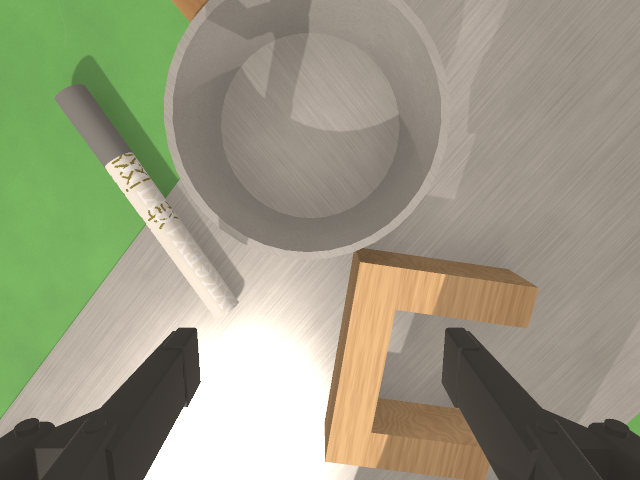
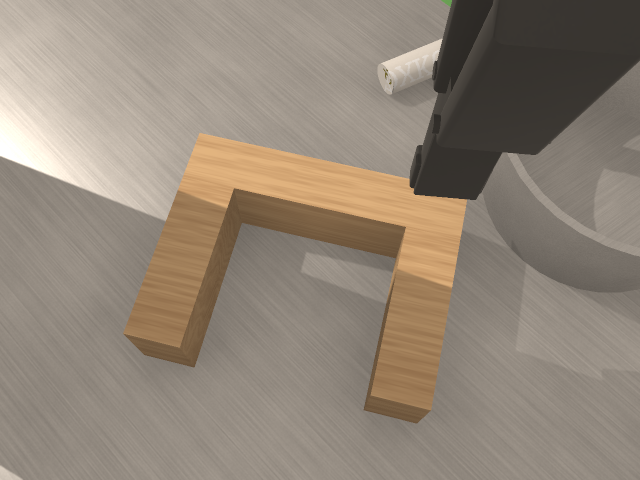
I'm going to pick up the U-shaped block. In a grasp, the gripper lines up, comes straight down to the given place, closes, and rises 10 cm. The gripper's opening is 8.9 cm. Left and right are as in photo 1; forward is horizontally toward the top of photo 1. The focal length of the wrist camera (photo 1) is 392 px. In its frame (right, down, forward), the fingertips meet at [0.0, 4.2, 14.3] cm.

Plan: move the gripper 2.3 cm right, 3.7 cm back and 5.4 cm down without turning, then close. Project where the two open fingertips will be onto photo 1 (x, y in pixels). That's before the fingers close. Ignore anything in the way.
[279, 370] and [451, 370]

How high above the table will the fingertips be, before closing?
3.6 cm

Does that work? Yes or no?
No
